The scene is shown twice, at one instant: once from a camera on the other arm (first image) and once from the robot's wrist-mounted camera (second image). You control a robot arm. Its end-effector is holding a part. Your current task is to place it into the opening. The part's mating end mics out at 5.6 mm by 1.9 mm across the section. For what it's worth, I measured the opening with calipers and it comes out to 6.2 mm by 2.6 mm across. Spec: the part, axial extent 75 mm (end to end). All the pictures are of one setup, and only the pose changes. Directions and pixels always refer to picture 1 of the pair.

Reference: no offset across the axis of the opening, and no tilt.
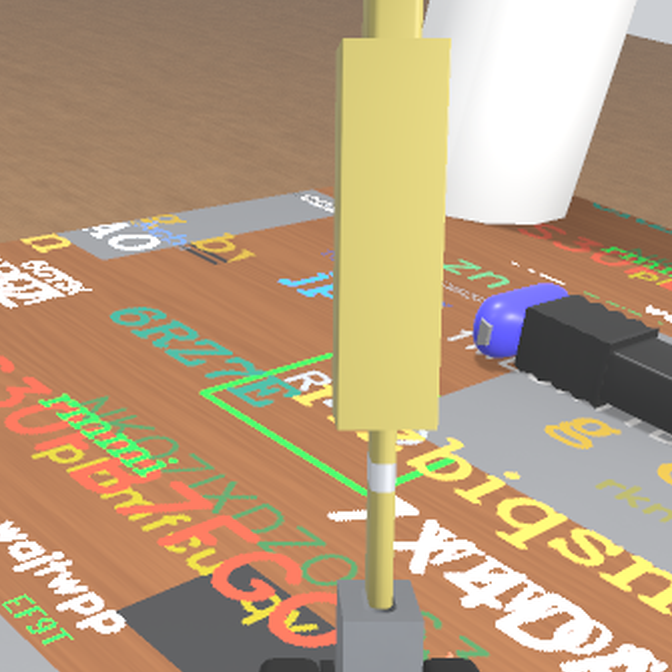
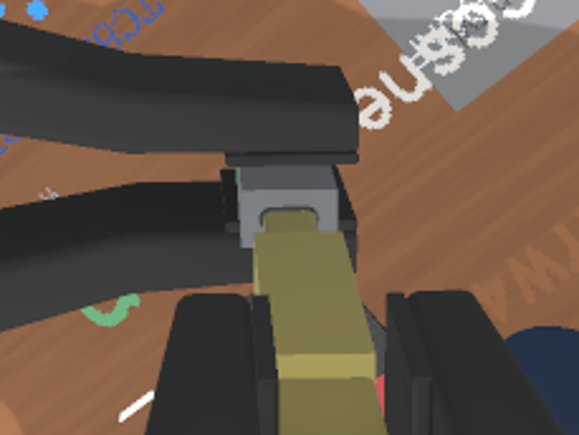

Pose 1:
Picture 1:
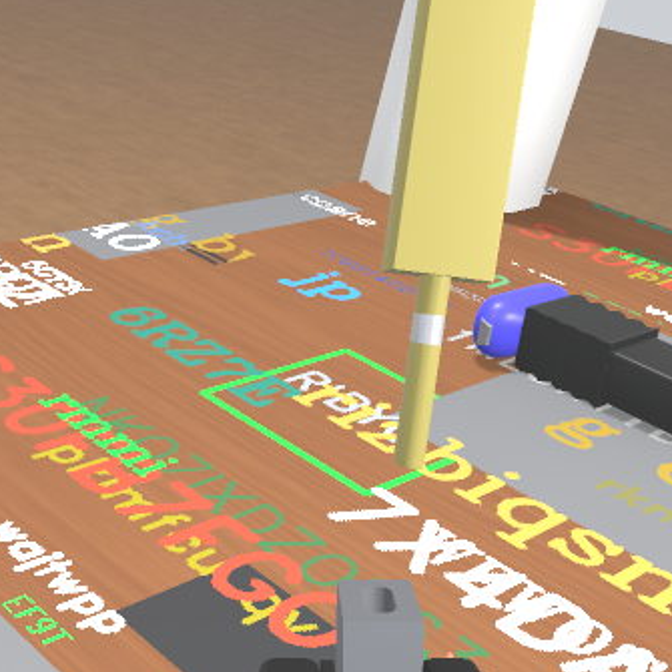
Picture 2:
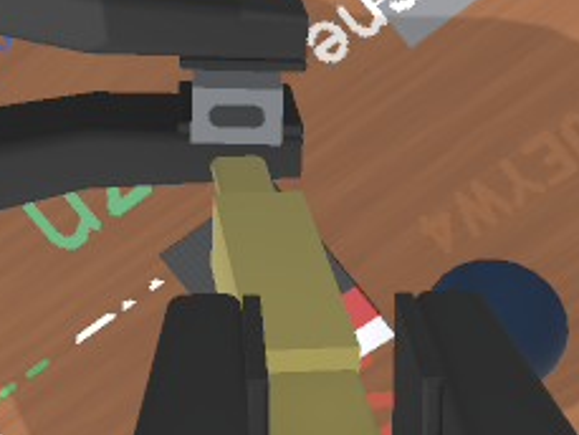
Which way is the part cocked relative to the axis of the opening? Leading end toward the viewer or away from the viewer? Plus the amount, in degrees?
toward, 7°
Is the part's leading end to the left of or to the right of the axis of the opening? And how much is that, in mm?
right, 2.0 mm
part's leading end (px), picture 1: [407, 464]
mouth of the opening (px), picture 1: [378, 599]
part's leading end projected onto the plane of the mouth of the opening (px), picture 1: [403, 599]
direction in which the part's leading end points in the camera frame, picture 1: [-0.12, 0.98, 0.14]

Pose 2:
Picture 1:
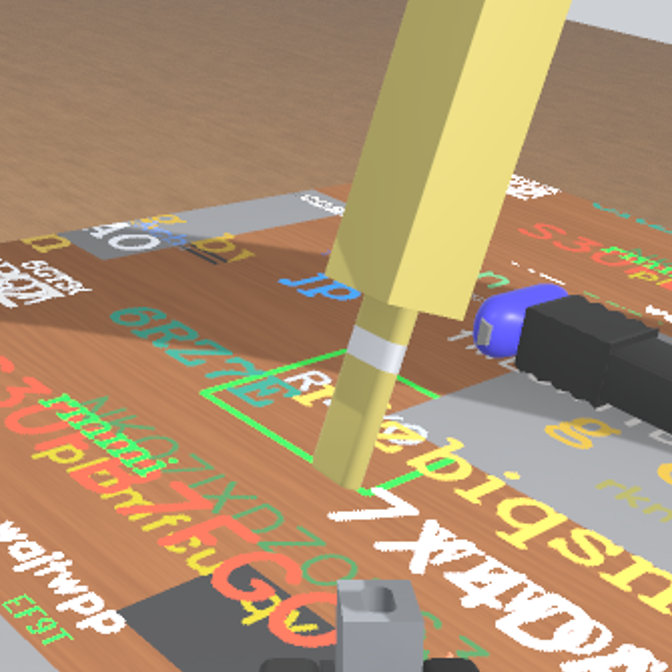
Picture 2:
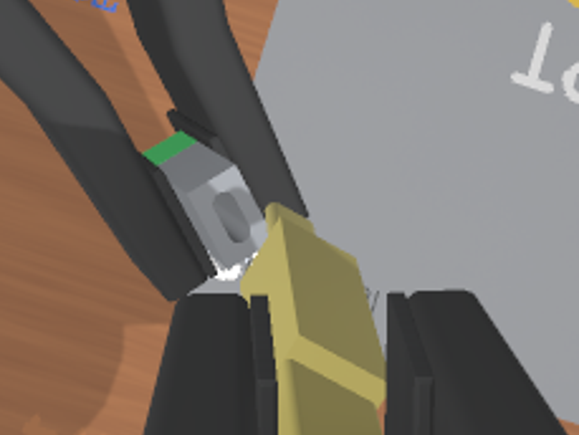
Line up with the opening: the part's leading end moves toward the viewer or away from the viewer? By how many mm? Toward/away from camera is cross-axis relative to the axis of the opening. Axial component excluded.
away, 0.4 mm
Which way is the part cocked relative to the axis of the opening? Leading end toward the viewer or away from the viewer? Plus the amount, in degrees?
0°
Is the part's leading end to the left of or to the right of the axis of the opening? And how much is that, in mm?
left, 3.6 mm
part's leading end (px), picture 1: [334, 477]
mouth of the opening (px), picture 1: [378, 599]
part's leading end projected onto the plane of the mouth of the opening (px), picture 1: [333, 599]
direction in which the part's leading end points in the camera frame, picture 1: [-0.28, 0.92, 0.26]

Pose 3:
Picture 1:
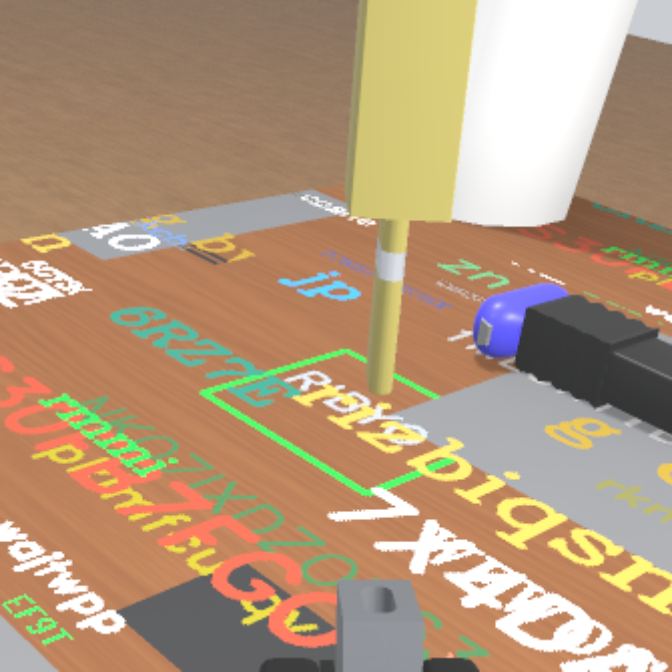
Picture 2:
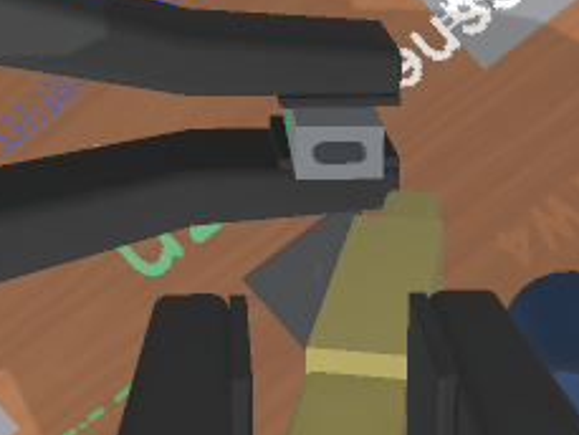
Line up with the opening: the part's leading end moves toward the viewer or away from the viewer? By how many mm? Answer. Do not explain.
toward, 6.0 mm
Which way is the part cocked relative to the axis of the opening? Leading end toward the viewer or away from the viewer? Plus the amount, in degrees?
away, 13°
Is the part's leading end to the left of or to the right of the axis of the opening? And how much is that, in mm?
left, 0.4 mm
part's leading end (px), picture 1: [378, 381]
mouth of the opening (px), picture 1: [378, 599]
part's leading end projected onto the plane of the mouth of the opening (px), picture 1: [374, 575]
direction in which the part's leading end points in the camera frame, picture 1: [-0.05, 0.89, 0.46]

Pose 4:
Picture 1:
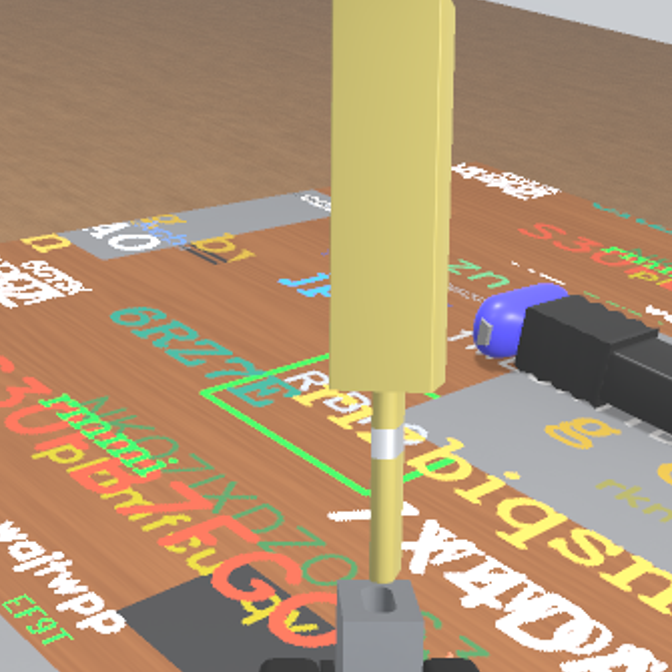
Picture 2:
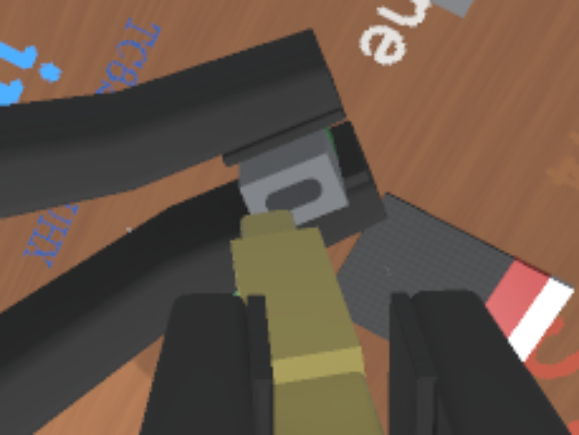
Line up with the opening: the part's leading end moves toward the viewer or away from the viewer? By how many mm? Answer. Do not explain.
away, 3.2 mm
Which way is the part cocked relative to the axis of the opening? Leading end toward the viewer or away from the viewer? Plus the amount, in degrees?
toward, 4°
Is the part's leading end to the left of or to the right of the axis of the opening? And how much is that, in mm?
right, 0.5 mm
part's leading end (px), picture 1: [385, 574]
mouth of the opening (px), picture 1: [378, 599]
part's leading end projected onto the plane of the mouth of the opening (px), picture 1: [384, 613]
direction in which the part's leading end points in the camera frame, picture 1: [0.00, 0.98, 0.18]
